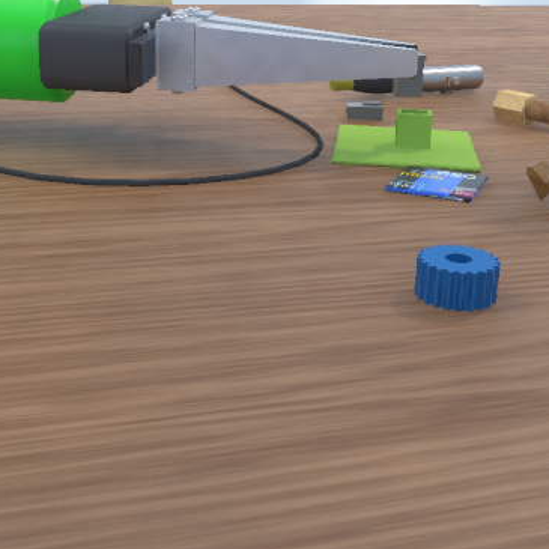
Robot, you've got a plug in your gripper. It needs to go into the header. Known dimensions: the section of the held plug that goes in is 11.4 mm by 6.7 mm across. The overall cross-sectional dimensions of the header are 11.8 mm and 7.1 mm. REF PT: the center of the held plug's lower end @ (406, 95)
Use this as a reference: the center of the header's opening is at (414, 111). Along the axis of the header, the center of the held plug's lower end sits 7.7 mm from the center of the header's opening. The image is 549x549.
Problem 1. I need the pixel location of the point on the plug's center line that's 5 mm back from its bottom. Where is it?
(407, 84)
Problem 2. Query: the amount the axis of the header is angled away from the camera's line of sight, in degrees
78.2 deg
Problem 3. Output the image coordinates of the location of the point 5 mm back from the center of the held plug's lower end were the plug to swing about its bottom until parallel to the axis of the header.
(407, 84)
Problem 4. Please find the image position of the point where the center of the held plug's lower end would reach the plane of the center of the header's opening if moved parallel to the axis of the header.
(405, 112)
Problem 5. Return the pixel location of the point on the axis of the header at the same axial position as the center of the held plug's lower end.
(415, 94)
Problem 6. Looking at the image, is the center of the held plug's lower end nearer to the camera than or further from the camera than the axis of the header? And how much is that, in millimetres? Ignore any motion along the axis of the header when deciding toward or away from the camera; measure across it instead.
Hard to tell from this view: somewhere between 8.0 mm nearer and 6.0 mm further. A closer look or another angle would help.
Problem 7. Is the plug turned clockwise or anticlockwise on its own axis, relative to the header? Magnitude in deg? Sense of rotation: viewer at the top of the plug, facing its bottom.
Can't tell exactly from this view: somewhere between 4.0 deg anticlockwise and 32.0 deg anticlockwise. A closer look or another angle would help.
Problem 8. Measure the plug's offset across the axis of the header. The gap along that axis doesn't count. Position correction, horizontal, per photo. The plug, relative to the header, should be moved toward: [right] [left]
Right
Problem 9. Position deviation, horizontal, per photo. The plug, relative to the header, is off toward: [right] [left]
Left
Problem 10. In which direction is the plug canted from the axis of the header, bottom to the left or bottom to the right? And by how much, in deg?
0.0 deg
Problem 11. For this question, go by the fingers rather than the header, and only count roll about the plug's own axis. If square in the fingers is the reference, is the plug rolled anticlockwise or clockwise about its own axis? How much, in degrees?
Can't tell exactly from this view: probably between 5.0 deg clockwise and 23.0 deg anticlockwise. A closer look or another angle would help.
